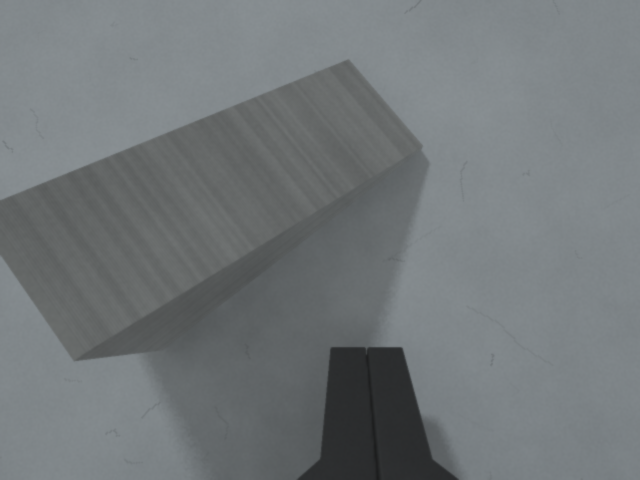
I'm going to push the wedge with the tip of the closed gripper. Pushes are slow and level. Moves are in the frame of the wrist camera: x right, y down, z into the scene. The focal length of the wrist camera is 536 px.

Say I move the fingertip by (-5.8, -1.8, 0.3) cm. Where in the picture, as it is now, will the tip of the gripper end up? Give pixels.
(114, 291)

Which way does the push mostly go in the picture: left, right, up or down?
left

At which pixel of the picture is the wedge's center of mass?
(207, 216)

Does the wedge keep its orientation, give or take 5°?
No.
